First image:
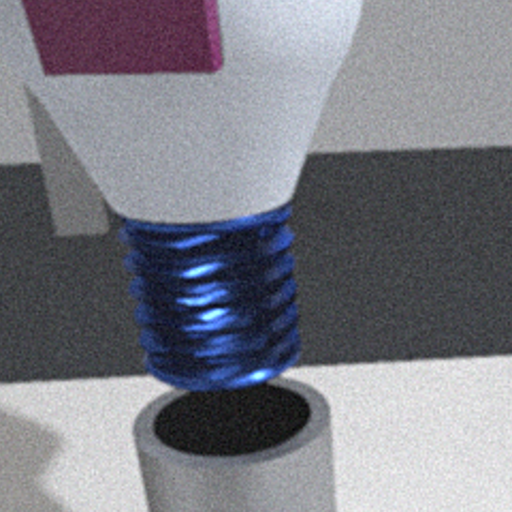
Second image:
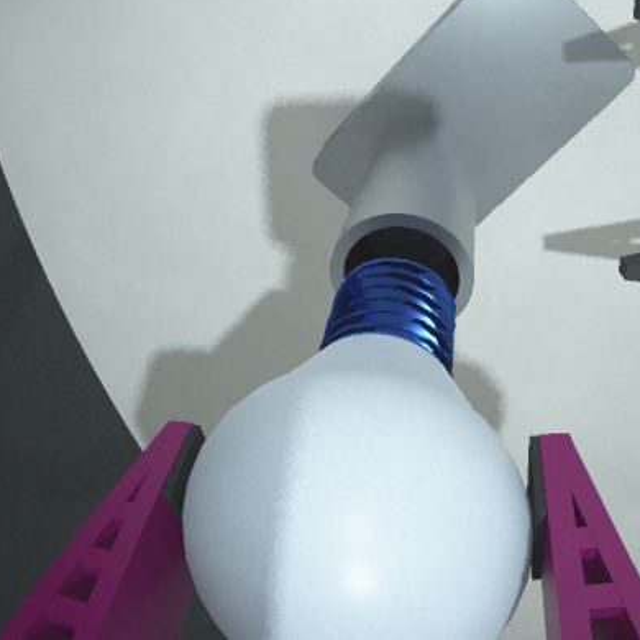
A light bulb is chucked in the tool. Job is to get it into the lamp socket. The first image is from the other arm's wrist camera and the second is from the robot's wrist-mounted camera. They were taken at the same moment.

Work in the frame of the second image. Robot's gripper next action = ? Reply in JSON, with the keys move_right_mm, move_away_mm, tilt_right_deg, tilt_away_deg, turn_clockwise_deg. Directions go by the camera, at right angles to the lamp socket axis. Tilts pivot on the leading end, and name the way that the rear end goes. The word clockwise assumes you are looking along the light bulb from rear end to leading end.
{"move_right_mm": 0.0, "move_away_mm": -0.3, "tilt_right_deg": 0, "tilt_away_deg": 0, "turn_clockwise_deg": 0}
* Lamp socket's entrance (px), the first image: [233, 416]
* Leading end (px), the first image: [224, 358]
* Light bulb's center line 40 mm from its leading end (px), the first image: [189, 94]
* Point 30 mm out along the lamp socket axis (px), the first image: [210, 241]
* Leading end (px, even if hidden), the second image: [395, 306]
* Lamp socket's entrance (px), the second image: [401, 278]
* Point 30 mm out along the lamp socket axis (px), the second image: [384, 365]
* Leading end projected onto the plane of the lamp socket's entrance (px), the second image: [401, 279]
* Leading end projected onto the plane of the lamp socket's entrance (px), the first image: [231, 416]

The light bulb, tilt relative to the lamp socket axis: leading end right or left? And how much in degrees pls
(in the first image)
0°
